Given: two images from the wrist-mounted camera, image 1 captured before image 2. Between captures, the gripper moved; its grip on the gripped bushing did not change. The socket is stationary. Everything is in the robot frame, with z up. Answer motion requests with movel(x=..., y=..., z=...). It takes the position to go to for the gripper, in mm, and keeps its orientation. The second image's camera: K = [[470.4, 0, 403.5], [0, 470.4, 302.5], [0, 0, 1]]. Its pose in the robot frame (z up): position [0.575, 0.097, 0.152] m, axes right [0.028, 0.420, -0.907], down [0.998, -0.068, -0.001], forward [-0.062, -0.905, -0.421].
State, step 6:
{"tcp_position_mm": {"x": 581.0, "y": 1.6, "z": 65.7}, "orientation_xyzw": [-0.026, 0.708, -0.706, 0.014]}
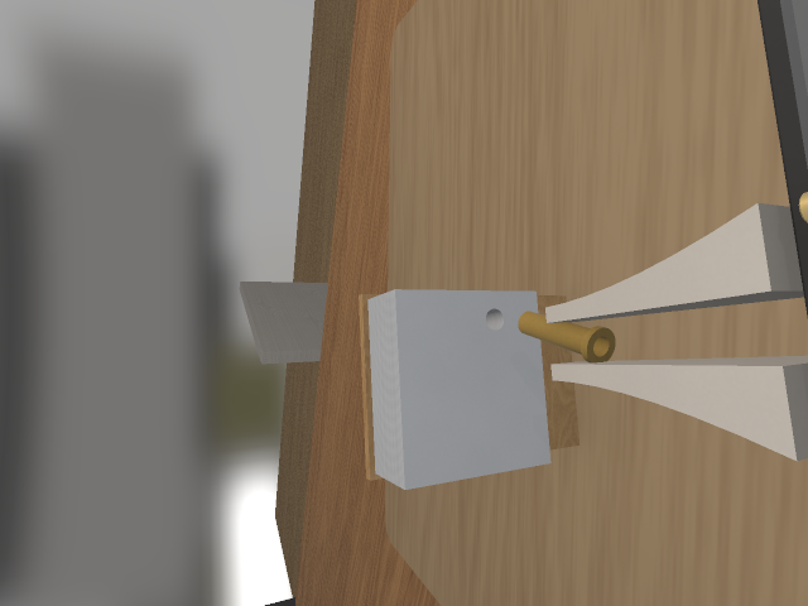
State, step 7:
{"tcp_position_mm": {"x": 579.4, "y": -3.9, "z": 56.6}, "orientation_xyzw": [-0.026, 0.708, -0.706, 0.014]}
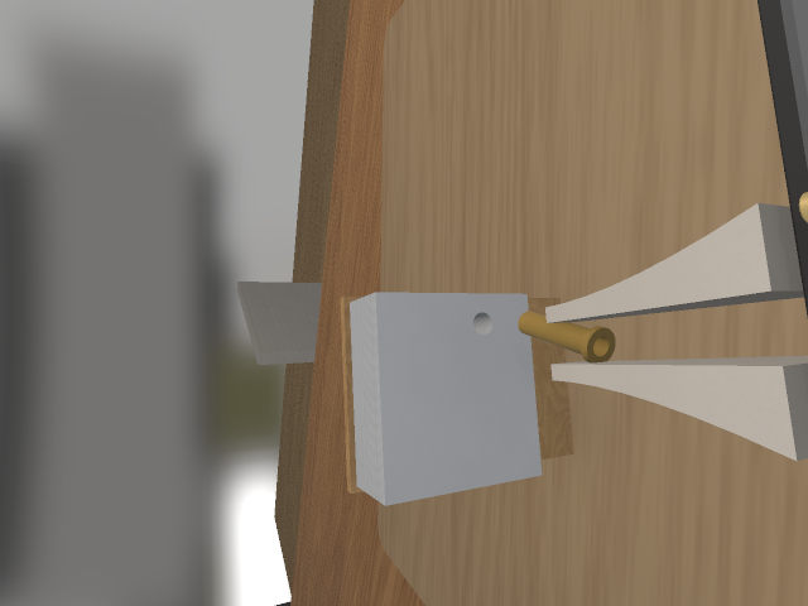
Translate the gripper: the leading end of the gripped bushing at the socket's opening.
movel(x=579.1, y=-23.0, z=60.0)
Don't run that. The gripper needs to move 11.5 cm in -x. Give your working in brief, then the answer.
Now at {"x": 579.4, "y": -3.9, "z": 56.6}
Move by {"x": -115.0, "y": 0.0, "z": 0.0}
x: 579.4 - 115.0 = 464.4
y: -3.9 + 0.0 = -3.9
z: 56.6 + 0.0 = 56.6
=> movel(x=464.4, y=-3.9, z=56.6)
